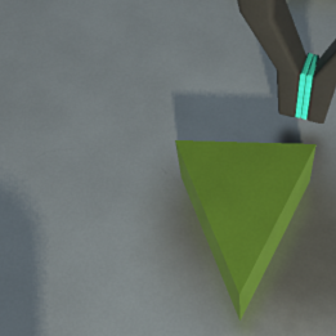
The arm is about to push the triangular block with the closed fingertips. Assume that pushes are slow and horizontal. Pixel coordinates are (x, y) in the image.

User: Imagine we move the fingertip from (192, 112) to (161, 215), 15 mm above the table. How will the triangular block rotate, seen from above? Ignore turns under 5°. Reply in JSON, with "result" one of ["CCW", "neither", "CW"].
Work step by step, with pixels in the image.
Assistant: In the image, it goes mostly down.
The center of mass is at (243, 206). Projected to the push's height, it's at (243, 198).
The push's line passes left of the center of mass.
Pushing down, left of the center of mass, turns it counterclockwise.
Answer: {"result": "CCW"}
